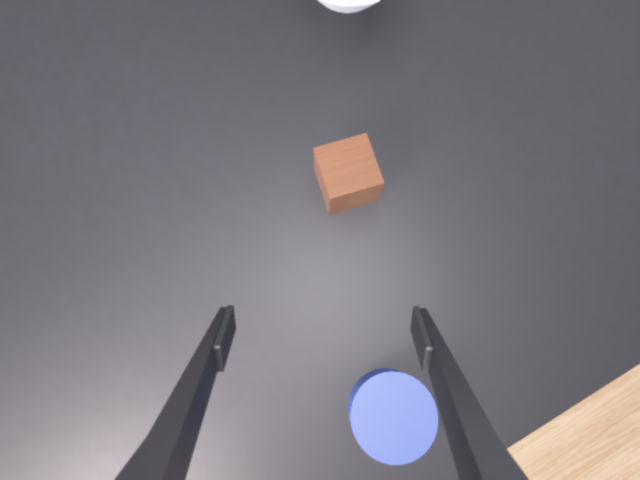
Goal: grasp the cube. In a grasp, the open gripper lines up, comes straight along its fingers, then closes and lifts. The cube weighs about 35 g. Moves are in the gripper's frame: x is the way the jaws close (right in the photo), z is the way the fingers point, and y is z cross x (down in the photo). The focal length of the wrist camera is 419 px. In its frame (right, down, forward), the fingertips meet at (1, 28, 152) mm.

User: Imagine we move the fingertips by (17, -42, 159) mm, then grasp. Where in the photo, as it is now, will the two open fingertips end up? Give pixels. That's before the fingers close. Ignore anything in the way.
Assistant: (301, 115) and (399, 115)

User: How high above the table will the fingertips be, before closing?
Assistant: 58 mm

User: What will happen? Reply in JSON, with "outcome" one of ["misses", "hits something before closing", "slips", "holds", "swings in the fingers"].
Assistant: {"outcome": "misses"}

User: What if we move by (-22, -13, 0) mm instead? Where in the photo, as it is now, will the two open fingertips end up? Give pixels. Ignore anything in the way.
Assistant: (169, 286) and (351, 287)

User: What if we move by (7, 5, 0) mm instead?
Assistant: (256, 328) and (430, 329)

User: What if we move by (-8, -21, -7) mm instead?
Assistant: (199, 278) and (396, 280)

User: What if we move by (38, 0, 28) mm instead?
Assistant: (337, 275) and (489, 276)
